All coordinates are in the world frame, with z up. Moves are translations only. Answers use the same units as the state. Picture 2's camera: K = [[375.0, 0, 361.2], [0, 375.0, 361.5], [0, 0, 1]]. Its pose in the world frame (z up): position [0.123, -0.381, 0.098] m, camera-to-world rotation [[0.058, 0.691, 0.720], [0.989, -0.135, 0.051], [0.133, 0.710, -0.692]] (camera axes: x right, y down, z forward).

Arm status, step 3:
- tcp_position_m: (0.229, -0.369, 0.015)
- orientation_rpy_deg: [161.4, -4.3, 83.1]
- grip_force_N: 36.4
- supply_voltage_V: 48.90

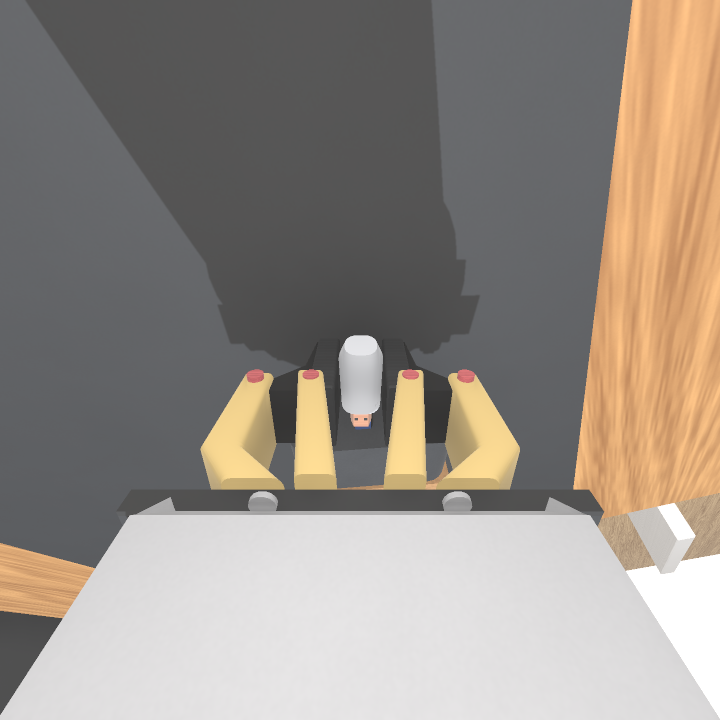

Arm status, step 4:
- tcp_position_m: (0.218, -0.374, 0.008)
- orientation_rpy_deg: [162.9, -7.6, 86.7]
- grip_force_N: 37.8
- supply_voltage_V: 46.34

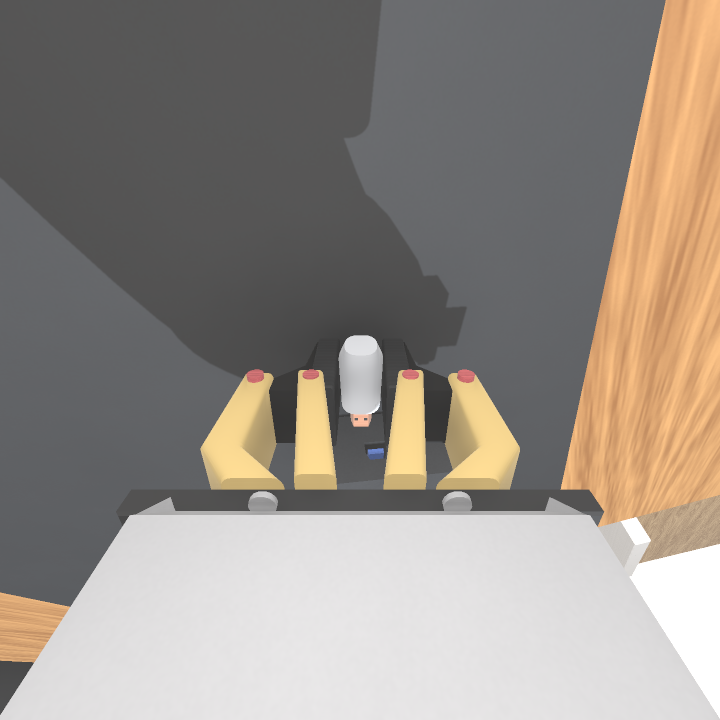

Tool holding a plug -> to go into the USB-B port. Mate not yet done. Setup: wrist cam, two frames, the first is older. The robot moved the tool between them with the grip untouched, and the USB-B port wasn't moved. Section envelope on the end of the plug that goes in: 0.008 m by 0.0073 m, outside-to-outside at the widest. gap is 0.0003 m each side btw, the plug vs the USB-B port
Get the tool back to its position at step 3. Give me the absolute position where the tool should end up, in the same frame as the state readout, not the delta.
(0.229, -0.369, 0.015)
